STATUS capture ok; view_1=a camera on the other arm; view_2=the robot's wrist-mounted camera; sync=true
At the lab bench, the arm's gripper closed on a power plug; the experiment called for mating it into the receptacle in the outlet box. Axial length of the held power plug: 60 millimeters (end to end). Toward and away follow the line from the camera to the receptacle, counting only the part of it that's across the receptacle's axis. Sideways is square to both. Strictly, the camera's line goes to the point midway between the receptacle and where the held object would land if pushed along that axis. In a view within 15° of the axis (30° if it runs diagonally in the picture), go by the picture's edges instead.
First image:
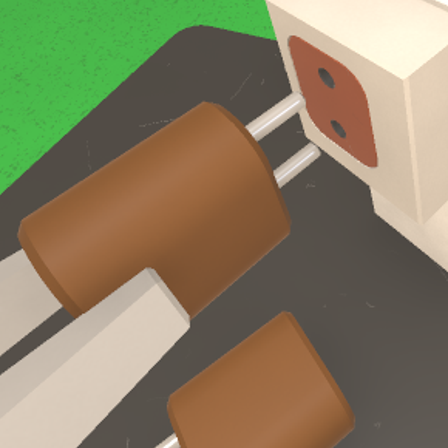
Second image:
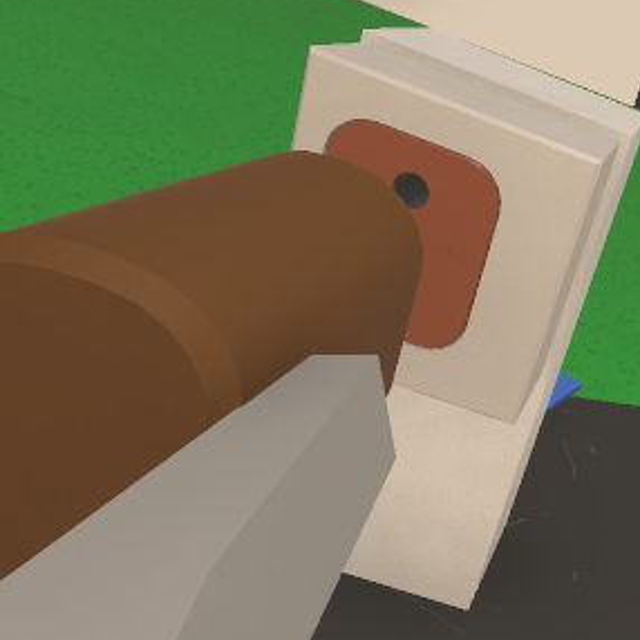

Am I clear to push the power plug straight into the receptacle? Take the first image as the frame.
Yes. It's lined up and straight, so guide it straight in.
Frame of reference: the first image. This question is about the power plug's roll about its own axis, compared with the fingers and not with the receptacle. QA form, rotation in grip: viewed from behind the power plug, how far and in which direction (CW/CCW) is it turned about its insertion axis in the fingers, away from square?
21° CW
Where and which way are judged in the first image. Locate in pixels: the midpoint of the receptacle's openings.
(332, 104)
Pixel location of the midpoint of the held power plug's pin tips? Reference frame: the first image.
(309, 124)
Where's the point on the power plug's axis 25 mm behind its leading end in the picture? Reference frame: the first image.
(225, 187)
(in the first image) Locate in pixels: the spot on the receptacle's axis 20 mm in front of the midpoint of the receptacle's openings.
(271, 151)
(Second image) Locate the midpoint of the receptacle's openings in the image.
(398, 241)
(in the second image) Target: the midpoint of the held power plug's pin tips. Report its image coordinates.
(377, 258)
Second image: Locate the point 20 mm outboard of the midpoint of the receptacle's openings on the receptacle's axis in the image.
(341, 279)
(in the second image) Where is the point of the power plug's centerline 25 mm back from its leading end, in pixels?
(291, 315)
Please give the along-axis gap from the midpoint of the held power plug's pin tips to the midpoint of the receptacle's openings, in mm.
8.1
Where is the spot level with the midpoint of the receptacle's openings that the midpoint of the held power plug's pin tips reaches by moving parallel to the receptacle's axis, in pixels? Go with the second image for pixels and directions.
(397, 244)
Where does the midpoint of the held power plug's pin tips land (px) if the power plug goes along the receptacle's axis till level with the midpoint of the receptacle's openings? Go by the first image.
(333, 106)
